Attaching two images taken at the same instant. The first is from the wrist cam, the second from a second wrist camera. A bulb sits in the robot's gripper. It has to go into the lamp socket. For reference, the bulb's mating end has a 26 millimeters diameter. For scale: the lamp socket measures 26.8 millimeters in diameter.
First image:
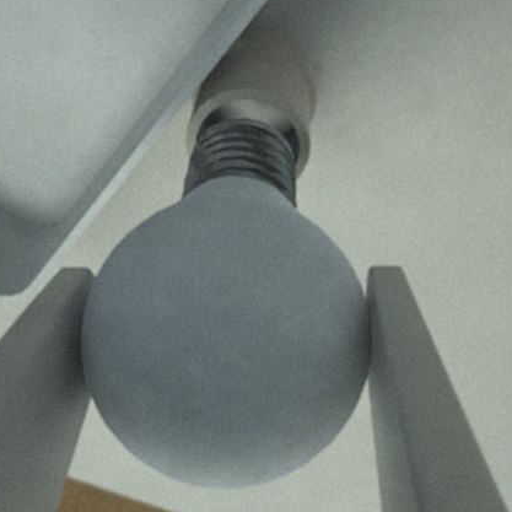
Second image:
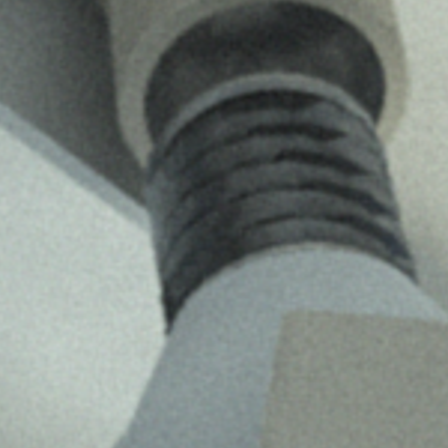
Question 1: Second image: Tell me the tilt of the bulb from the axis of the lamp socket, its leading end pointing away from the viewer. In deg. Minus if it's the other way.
1
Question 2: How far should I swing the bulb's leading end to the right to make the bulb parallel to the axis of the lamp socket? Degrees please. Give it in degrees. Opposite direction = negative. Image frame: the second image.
1
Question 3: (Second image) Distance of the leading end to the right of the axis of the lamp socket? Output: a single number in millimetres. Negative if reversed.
-1.3
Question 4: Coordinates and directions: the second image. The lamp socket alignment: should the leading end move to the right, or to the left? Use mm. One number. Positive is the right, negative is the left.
1.3
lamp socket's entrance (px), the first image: x=247, y=148
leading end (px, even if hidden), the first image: x=242, y=163
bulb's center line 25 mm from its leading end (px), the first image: x=237, y=225
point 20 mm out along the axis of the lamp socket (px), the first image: x=241, y=191
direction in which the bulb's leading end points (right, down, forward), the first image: [0.04, -0.63, 0.78]
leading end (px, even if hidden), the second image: x=263, y=166
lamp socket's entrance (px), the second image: x=265, y=104
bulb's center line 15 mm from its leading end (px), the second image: x=283, y=267
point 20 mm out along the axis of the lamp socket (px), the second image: x=287, y=235
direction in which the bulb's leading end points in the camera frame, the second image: [-0.13, -0.81, 0.57]
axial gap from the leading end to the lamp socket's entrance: 9.4 mm
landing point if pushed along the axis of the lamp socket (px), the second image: x=254, y=107
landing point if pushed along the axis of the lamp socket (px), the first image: x=245, y=144
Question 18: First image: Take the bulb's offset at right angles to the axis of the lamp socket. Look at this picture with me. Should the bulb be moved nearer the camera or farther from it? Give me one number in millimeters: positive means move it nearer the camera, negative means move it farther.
-1.1 mm
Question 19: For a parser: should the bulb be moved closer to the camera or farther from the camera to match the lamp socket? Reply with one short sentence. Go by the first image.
It should be moved farther from the camera.
